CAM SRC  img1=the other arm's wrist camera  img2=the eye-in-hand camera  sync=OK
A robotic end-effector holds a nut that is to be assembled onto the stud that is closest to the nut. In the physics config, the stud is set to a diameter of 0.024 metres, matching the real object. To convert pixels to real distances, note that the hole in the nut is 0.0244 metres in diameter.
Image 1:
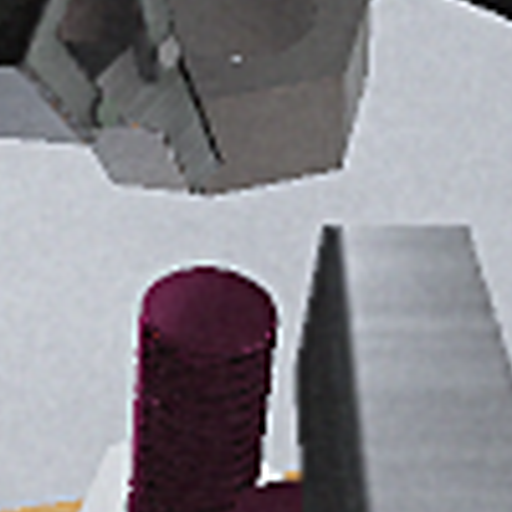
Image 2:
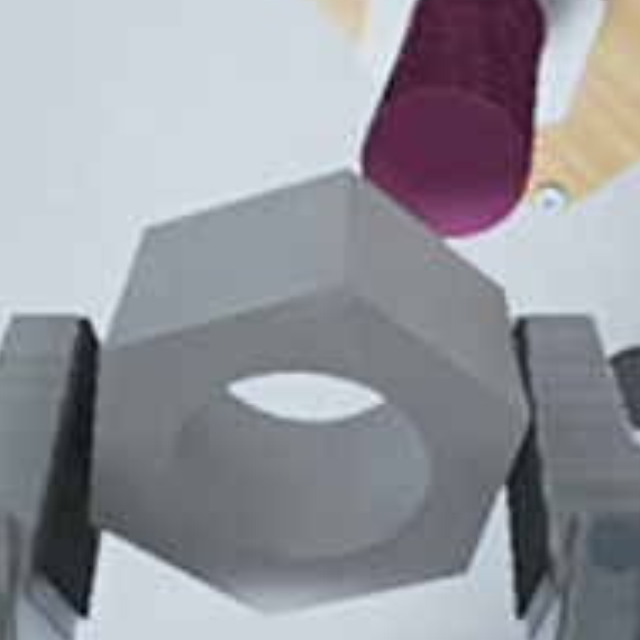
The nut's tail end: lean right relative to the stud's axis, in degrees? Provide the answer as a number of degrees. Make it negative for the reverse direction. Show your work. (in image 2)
Leading end at (310, 338)
20 mm back along its center line: (300, 469)
If it were straight, that would be at (263, 470)
The difference has a component of 35.2 px right
At about 10.55 px/mm, that's 35.2 / 10.55 = 3.3 mm
Its tail end leans asin(3.3 / 20) = 9° that way, so its leading end points left
So: 9
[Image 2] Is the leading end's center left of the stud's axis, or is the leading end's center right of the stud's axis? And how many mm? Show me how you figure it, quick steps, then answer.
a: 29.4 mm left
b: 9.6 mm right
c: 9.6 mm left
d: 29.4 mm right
Leading end at (310, 338), stud at (443, 170)
Gap along the axis ≈ 33.1 mm
Pushed straight on, it lands at (364, 187)
Its miss has a component of 70.2 px left
Scale that way ≈ 7.35 px/mm
Offset = 70.2 / 7.35 = 9.6 mm
So: c
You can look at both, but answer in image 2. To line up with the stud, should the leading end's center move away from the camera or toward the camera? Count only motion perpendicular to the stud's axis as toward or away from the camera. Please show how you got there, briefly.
Image 2: leading end at (310, 338), stud at (443, 170)
Image 1: leading end at (238, 107), stud at (209, 305)
Let g be the gap along the axis, d the offset away from image 2's camera, and s the offset to the right in image 2
s ≈ -9.6 mm
In image 2 it looks 21.4 mm out along the axis: 0.5 g + 0.86 d + 0.06 s = 21.4
In image 1 it looks 32.9 mm out along the axis: 0.78 g + 0.42 d - 0.46 s = 32.9
Solving: g = 33.1 mm, d = 6.3 mm
So: toward
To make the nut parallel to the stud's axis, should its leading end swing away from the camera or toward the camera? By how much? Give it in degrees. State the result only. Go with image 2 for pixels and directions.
toward, 4 degrees
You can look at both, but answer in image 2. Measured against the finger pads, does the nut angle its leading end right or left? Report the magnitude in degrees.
0 degrees
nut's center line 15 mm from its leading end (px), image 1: (238, 36)
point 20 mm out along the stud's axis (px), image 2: (423, 253)
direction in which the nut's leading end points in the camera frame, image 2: [0.00, -0.56, 0.83]
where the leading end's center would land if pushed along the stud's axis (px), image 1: (223, 266)
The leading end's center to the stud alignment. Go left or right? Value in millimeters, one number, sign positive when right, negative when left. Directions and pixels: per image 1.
-1.9
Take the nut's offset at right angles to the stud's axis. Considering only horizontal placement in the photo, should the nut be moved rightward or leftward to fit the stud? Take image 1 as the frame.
It should be moved leftward.
